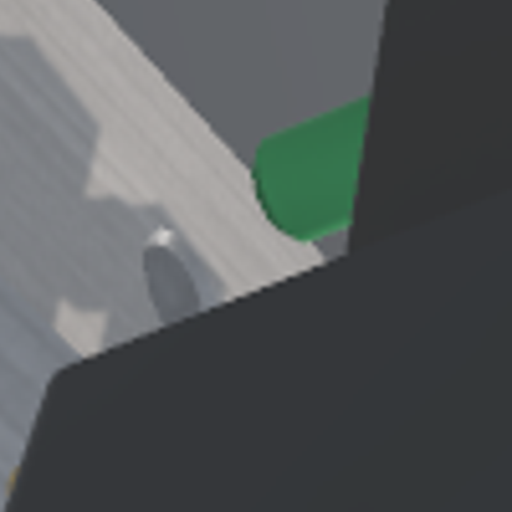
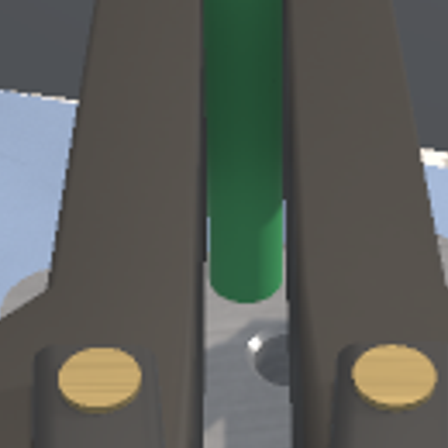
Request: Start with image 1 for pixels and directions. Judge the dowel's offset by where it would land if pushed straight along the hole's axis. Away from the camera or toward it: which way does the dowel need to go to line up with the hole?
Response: away
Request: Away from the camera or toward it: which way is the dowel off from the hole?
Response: toward
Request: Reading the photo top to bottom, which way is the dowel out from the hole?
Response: Toward the top
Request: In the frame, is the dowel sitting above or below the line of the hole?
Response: Above
